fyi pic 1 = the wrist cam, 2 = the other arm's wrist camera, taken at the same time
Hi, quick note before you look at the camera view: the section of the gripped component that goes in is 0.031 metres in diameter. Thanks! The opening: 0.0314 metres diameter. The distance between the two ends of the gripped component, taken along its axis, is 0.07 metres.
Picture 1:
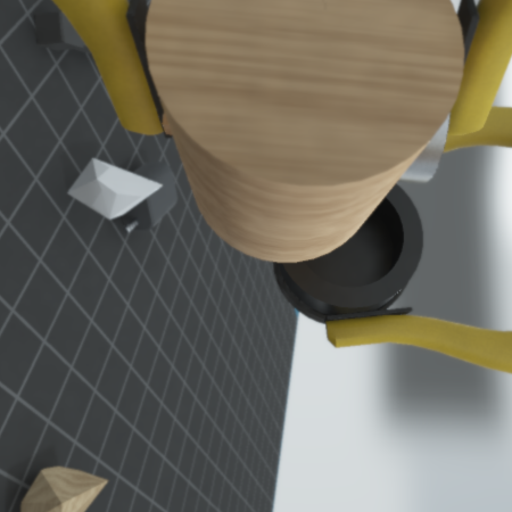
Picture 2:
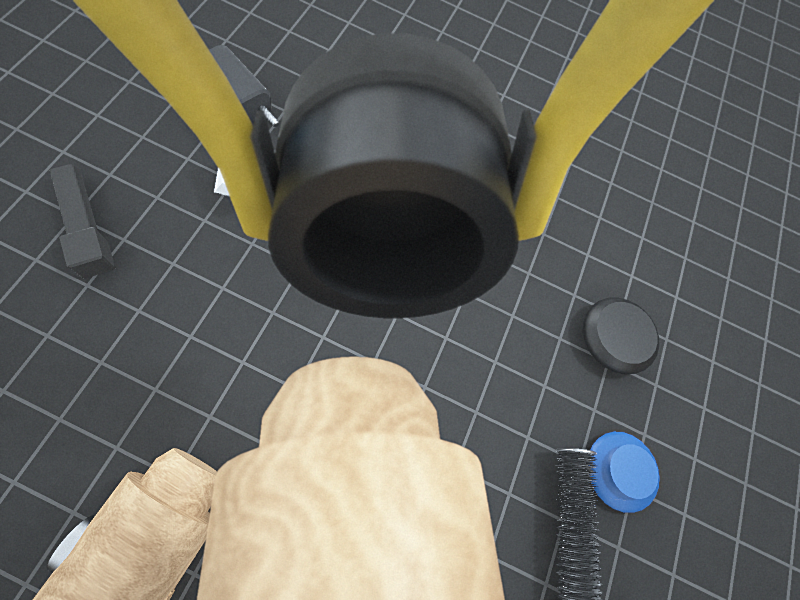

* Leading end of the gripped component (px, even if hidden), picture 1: (281, 191)
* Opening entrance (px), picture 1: (349, 233)
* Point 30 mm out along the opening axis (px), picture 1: (364, 196)
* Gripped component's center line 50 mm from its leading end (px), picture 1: (297, 103)
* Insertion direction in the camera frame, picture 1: [-0.05, 0.34, 0.94]
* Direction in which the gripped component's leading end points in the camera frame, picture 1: [-0.11, 0.28, 0.95]
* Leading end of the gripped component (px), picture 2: (350, 388)
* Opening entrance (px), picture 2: (393, 256)
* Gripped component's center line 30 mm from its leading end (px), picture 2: (353, 572)
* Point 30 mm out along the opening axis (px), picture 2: (392, 426)
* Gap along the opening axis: 17 mm
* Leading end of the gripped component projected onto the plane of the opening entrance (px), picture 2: (354, 312)
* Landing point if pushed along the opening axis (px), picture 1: (282, 212)
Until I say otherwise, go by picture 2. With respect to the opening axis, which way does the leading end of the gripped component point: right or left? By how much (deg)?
Left, 4°
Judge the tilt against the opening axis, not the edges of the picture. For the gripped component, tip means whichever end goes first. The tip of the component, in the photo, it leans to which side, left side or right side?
left
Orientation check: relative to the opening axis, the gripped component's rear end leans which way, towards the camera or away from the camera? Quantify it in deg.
Towards, 3°
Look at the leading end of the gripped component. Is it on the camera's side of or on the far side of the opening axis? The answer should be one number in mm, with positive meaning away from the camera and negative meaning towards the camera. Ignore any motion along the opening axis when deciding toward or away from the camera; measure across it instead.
19
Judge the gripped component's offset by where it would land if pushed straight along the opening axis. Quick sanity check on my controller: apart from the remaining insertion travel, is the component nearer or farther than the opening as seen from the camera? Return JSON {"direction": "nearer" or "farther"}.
{"direction": "farther"}
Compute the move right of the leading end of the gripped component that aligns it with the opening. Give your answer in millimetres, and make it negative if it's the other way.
7
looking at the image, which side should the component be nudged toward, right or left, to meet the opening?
right
